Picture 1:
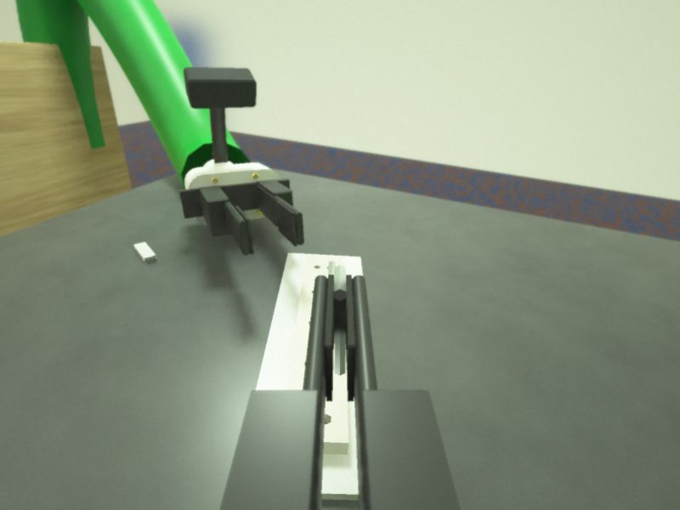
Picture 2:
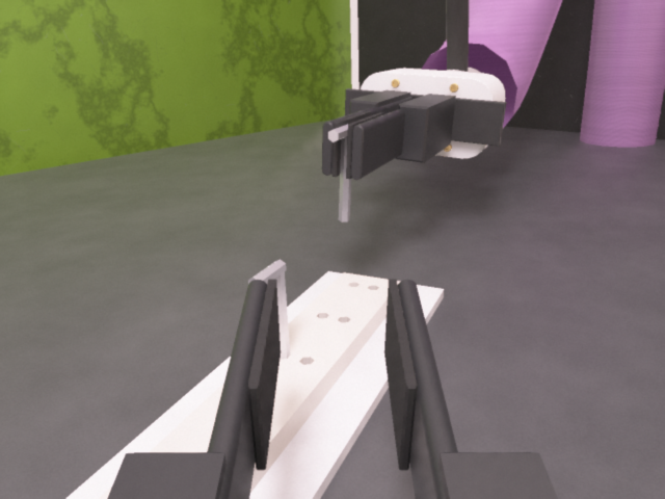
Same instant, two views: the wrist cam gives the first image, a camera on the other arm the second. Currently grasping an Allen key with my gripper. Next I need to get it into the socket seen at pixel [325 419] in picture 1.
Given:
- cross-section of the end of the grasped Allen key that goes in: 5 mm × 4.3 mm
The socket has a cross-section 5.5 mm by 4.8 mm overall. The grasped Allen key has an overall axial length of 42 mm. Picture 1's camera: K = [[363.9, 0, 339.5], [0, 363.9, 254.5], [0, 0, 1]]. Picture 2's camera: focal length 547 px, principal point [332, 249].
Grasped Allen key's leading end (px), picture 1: [339, 371]
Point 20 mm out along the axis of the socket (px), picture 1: [328, 387]
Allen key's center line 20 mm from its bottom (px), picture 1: [339, 332]
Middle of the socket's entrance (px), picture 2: [353, 284]
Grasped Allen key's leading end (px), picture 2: [344, 220]
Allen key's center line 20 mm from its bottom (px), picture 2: [345, 175]
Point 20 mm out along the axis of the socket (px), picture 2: [352, 243]
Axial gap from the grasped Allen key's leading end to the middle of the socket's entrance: 29.8 mm
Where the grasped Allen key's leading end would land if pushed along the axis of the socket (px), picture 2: [345, 283]
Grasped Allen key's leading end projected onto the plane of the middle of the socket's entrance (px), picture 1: [335, 420]
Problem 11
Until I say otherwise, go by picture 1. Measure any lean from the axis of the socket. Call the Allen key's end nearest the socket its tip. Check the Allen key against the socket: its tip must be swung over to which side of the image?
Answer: Left
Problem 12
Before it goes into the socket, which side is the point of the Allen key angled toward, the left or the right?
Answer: It's angled toward the right.
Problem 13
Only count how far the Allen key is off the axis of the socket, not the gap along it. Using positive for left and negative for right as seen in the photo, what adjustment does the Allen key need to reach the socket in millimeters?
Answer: +4.1 mm
